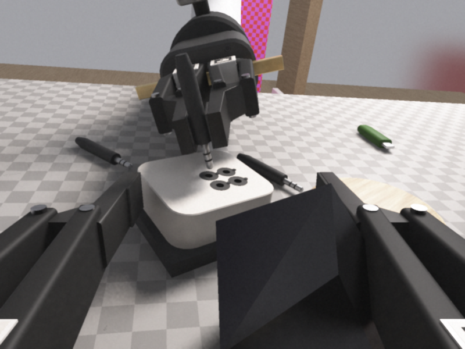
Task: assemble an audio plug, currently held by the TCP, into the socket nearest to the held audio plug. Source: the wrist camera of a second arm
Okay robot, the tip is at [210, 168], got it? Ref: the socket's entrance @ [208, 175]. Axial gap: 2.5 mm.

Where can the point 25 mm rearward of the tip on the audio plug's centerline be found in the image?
[197, 119]
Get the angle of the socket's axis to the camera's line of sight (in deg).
62
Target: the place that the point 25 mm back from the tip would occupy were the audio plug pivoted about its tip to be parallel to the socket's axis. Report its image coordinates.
[214, 118]
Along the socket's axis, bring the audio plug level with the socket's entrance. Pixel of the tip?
[210, 172]
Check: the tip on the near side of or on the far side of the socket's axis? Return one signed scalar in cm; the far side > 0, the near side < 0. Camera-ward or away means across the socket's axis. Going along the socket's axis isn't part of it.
0.33
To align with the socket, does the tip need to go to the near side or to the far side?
near side
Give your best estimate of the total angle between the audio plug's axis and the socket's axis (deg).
17
